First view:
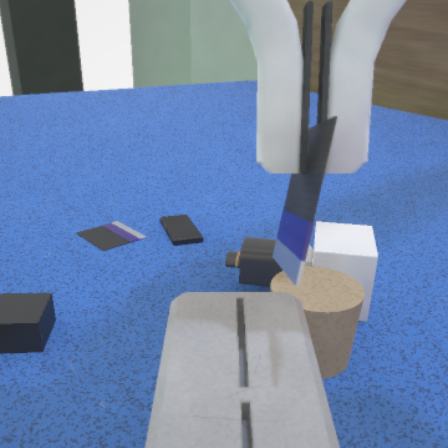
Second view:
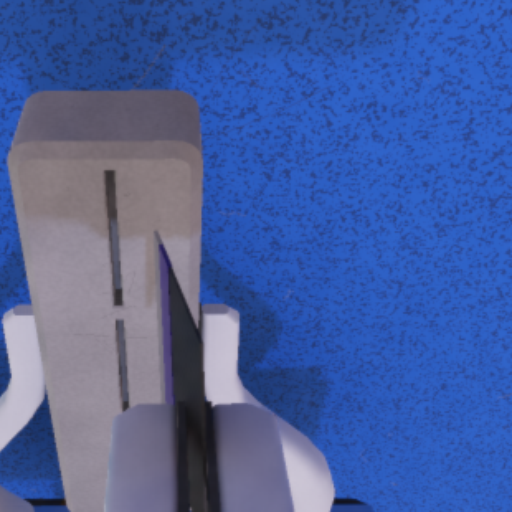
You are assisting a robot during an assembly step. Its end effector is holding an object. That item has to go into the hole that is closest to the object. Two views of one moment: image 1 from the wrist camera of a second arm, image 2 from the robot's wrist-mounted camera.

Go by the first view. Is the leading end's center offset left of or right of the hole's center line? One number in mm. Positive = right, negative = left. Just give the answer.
7.4
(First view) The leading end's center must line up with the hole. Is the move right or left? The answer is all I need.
left
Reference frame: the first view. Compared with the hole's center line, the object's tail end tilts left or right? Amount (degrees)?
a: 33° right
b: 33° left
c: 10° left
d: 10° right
d
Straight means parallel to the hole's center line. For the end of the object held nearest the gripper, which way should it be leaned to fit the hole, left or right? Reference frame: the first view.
left
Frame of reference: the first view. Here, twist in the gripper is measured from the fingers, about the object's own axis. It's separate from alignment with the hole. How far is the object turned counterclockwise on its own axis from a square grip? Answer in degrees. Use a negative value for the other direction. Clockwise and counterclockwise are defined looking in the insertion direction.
2
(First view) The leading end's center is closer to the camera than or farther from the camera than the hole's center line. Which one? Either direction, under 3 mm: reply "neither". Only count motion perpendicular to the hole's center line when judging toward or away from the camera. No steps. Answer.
neither
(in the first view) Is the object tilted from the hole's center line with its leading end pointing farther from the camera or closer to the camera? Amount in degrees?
18° closer
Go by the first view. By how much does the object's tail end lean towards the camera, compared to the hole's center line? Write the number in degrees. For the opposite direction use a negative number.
-18
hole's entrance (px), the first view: (241, 335)
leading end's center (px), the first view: (283, 269)
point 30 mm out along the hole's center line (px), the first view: (244, 188)
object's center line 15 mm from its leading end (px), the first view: (302, 187)
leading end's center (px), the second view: (159, 322)
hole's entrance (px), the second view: (114, 244)
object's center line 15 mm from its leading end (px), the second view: (182, 392)
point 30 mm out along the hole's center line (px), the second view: (98, 418)
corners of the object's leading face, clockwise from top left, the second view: (153, 235), (157, 234), (165, 402), (161, 403)
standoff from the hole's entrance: 14.9 mm
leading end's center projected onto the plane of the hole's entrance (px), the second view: (160, 247)
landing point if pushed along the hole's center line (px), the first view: (279, 337)
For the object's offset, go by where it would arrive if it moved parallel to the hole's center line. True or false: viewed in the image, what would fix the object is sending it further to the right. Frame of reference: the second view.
False
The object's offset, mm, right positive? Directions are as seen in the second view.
7.4 mm
